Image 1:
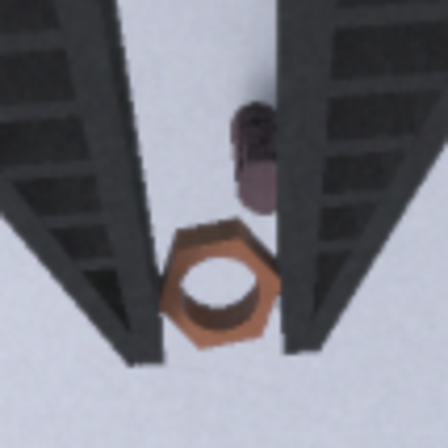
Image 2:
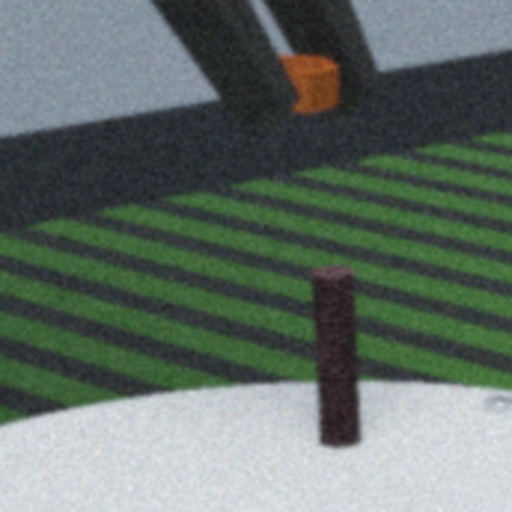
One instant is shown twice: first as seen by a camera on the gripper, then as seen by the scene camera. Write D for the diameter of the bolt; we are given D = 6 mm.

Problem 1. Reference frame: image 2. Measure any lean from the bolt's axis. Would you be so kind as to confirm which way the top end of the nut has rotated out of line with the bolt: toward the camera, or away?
Toward
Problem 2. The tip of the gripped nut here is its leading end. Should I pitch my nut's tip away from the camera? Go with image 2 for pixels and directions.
No.
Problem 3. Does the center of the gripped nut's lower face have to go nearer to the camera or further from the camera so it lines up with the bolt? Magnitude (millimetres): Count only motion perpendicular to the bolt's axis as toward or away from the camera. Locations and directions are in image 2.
3.6 mm further
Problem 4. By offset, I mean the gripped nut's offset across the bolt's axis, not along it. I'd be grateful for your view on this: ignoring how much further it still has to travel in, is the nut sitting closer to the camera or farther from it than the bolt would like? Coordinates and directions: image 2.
closer
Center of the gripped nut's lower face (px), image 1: (217, 270)
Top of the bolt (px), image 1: (265, 188)
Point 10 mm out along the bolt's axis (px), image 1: (269, 219)
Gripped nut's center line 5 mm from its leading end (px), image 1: (219, 294)
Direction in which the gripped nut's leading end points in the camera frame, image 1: [-0.04, -0.35, 0.93]
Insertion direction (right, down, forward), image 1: [-0.03, -0.27, 0.96]
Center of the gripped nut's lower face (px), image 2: (294, 103)
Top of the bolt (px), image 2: (332, 270)
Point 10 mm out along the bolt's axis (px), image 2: (328, 195)
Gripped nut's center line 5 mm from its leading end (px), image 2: (294, 65)
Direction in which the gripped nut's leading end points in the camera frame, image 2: [-0.04, 0.95, 0.31]
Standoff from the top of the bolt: 22.9 mm
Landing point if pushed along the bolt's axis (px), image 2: (302, 278)
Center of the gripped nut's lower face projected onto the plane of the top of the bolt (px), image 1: (213, 194)
